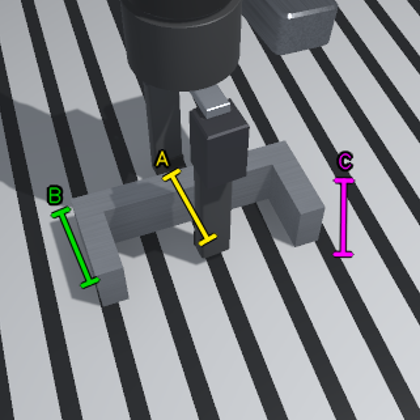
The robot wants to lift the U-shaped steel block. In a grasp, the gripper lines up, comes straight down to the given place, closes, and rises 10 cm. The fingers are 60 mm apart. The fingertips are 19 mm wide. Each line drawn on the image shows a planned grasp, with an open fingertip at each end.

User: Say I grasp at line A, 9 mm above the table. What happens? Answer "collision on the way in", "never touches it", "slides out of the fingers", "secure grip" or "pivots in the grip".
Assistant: secure grip
